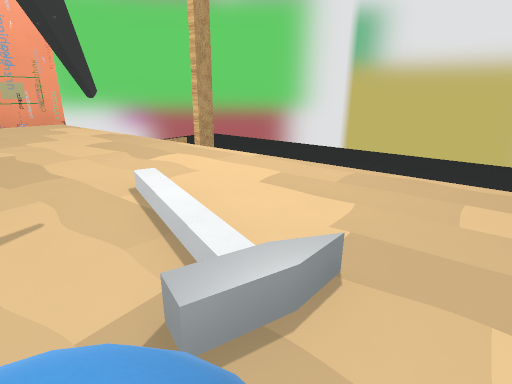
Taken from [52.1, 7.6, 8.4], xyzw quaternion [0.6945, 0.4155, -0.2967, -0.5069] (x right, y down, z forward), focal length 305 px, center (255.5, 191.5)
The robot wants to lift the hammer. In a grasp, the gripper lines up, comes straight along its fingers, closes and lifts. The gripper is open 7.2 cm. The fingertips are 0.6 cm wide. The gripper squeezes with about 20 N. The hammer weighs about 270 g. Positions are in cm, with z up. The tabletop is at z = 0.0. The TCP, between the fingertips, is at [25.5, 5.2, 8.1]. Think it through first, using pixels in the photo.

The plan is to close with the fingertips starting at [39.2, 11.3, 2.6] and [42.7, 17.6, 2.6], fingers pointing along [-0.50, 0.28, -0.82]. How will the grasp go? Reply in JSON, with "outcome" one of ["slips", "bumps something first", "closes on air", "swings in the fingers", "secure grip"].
Open fingertips: [192, 222] and [347, 224]
Their height above the table: 2.6 cm
Way in: clear.
Between the pads: nothing. They close 0.4 cm short of it.
Answer: {"outcome": "closes on air"}
